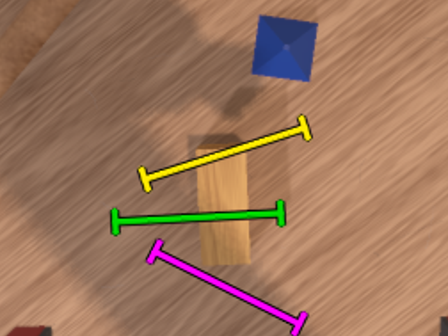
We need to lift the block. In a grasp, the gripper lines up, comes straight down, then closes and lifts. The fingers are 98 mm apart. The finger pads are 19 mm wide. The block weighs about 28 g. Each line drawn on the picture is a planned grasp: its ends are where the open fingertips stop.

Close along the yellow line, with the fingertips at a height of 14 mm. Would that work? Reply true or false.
true
